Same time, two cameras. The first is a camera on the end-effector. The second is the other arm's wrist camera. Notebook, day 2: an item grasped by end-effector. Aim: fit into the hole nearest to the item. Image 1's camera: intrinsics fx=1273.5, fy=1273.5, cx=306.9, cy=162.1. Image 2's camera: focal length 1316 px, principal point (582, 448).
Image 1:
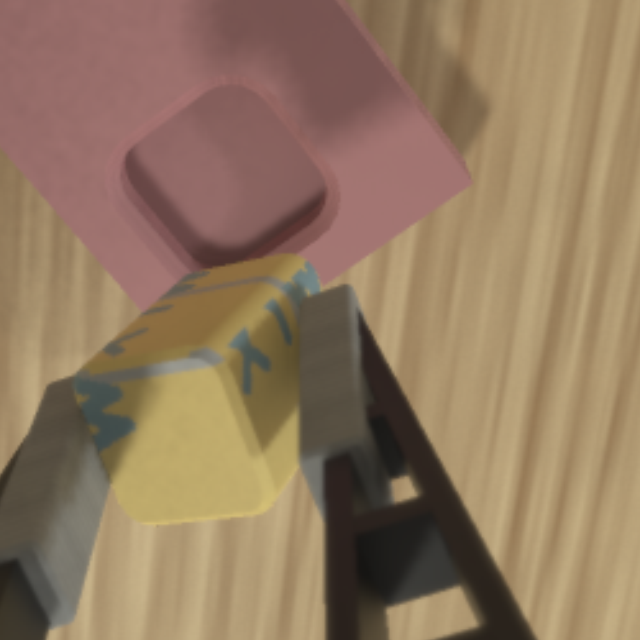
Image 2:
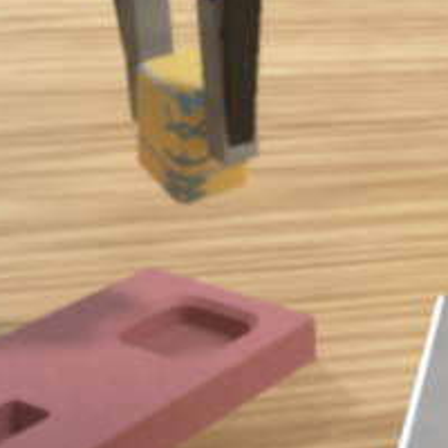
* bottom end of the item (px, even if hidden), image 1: (266, 333)
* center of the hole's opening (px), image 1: (222, 189)
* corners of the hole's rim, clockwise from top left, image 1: (101, 172), (238, 71), (343, 205), (208, 300)
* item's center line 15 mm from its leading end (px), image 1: (213, 392)
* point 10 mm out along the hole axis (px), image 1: (218, 212)
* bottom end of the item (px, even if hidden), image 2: (193, 171)
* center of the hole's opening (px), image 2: (185, 325)
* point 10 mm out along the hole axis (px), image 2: (181, 286)
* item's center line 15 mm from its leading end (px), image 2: (195, 118)
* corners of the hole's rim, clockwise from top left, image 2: (105, 331), (179, 294), (262, 319), (190, 360)
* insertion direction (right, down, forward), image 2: [-0.07, 0.85, 0.52]
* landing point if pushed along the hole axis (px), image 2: (205, 308)
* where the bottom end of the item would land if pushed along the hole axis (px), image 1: (274, 230)
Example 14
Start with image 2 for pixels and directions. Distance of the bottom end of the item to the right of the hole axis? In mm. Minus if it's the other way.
5
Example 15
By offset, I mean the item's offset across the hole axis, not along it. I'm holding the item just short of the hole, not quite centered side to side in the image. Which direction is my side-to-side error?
Rightward.
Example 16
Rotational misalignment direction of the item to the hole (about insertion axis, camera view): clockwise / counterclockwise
clockwise
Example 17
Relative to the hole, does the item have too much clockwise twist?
Yes.
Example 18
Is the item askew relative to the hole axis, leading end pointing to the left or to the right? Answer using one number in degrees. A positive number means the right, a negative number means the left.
-5
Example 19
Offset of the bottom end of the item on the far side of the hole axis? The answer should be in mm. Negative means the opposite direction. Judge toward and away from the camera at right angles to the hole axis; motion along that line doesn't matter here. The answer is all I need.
8
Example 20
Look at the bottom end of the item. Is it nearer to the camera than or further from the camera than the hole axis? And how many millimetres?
further, 8 mm
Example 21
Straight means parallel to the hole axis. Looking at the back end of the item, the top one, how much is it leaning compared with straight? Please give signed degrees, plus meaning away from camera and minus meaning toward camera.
-21°
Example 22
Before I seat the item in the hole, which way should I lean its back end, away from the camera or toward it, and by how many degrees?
Away from the camera, by 21 degrees.
